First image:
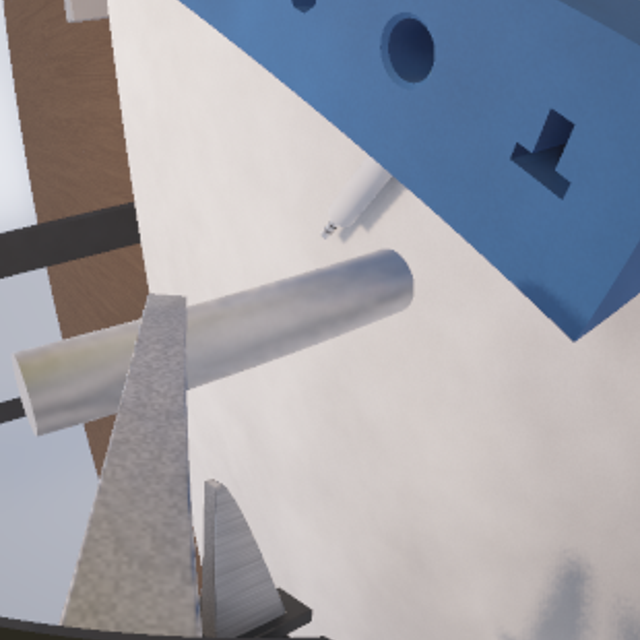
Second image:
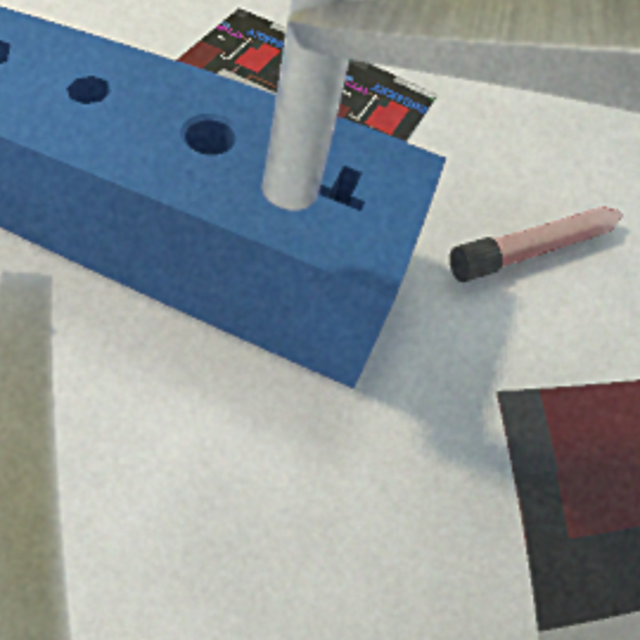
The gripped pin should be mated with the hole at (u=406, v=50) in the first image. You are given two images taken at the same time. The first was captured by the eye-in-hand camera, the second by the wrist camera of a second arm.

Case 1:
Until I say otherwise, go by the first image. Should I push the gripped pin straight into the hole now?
Not yet. Shift the gripped pin 39 mm up in the image and 4 mm away from the camera. Then guide it straight in.
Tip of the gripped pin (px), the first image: (390, 280)
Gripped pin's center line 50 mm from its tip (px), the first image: (105, 372)
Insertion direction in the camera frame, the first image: [0.87, -0.22, 0.44]
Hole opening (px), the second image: (210, 133)
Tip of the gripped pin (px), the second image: (290, 188)
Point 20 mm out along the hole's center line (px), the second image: (214, 69)
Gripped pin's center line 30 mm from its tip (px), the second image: (314, 62)
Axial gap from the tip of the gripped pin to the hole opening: 20 mm
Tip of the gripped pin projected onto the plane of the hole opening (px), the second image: (277, 253)
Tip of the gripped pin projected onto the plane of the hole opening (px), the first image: (468, 249)
